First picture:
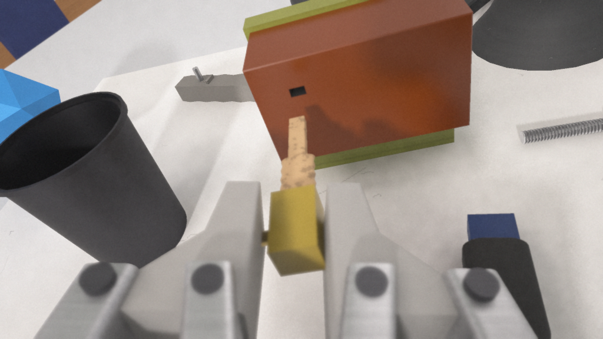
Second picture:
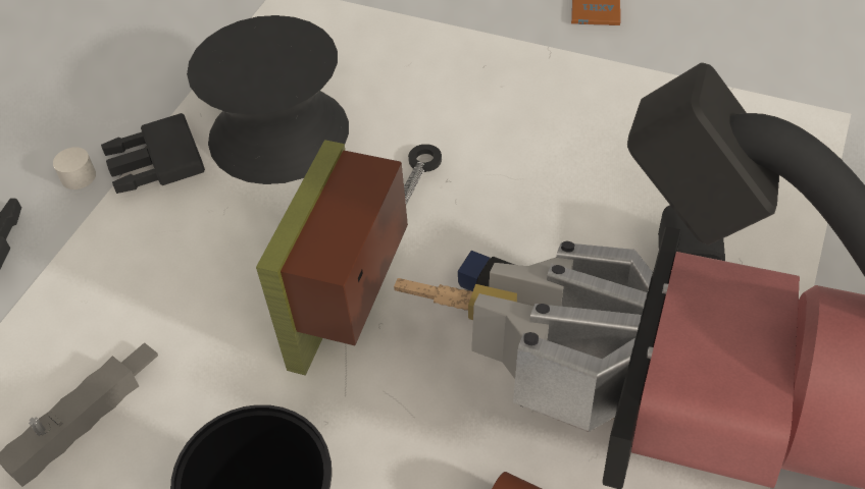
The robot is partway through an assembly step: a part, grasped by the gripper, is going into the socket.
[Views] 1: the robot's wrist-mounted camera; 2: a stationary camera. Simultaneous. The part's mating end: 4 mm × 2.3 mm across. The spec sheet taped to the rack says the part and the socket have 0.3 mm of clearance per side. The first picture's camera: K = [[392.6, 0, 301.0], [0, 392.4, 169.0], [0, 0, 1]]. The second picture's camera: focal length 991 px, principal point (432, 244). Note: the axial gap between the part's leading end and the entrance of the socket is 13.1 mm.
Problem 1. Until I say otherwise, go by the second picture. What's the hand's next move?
It's lined up and straight, so push it straight in.
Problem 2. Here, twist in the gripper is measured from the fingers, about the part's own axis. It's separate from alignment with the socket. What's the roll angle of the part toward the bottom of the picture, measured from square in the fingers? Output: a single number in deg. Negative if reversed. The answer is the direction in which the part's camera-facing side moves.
16
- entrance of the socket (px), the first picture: (297, 91)
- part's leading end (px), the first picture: (297, 120)
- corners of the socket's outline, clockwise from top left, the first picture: (288, 89), (304, 85), (306, 93), (291, 97)
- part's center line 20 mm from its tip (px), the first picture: (297, 175)
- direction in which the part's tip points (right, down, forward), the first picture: [-0.01, -0.70, 0.71]
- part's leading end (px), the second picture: (395, 284)
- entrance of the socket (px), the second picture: (360, 275)
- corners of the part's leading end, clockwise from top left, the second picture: (397, 277), (397, 281), (394, 290), (393, 286)
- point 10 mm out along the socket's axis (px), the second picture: (387, 281)
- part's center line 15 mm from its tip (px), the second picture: (437, 293)
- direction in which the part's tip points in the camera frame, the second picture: [-0.95, -0.21, 0.23]
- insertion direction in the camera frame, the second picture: [-0.95, -0.21, 0.23]
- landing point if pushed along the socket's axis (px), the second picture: (360, 276)
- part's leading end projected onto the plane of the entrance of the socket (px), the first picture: (297, 92)
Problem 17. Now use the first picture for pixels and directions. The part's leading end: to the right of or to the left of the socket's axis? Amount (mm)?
right, 0.1 mm
